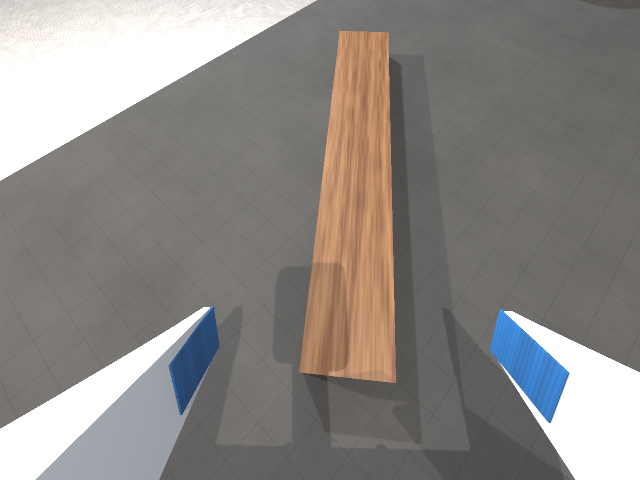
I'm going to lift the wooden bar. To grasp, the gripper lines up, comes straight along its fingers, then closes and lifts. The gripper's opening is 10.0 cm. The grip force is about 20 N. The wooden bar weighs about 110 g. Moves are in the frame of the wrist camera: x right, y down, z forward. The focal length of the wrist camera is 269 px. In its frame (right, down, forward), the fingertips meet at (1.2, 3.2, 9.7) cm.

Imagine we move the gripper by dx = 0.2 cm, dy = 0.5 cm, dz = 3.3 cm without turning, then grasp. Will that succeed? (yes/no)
yes

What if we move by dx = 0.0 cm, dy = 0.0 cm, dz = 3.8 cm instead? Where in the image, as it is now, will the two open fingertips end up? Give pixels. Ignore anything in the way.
(245, 302) and (445, 304)

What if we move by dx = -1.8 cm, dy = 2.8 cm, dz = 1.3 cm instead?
(185, 383) and (429, 388)

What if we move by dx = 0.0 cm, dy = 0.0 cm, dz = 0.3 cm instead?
(220, 323) and (488, 326)
